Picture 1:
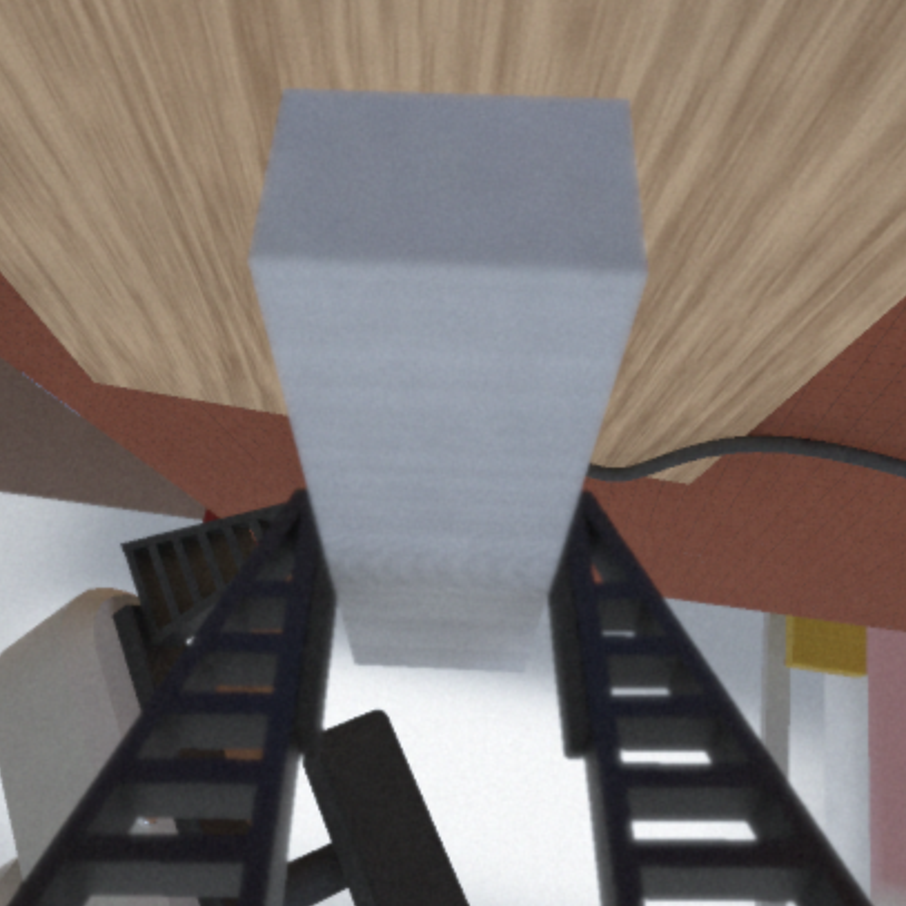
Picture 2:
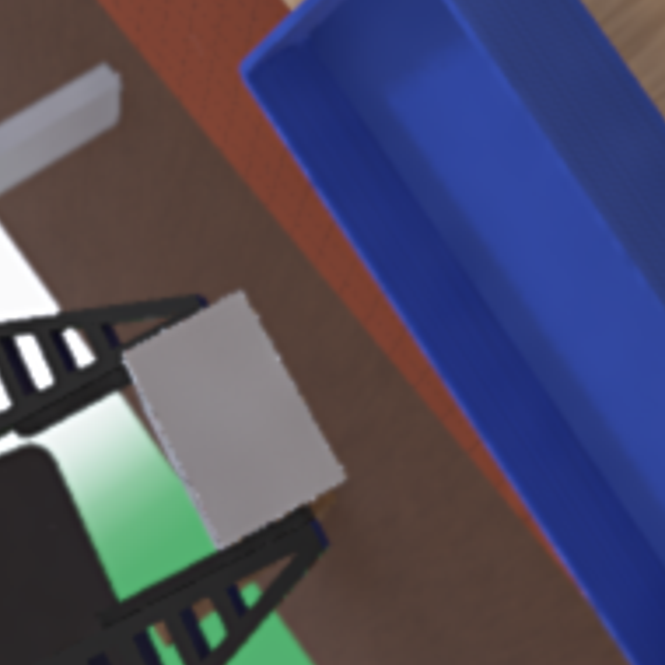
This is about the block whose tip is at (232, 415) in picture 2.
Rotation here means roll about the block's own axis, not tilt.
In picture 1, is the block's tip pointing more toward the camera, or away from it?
away
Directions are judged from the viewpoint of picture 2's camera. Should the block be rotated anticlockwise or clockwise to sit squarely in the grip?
clockwise
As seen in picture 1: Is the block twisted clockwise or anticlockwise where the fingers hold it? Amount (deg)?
clockwise, 2.0°
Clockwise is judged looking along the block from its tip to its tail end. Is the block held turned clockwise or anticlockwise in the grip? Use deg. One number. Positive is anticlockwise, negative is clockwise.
+2.0
